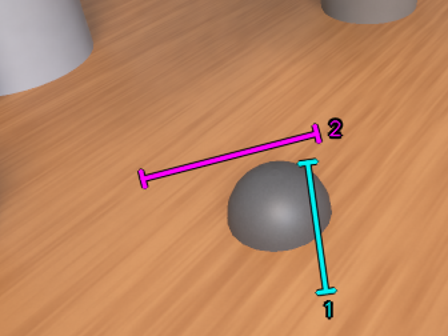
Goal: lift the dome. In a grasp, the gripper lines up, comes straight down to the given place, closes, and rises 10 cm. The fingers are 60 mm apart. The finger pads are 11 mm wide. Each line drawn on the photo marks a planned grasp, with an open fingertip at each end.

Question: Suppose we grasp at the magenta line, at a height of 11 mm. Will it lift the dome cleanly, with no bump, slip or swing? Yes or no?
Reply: No
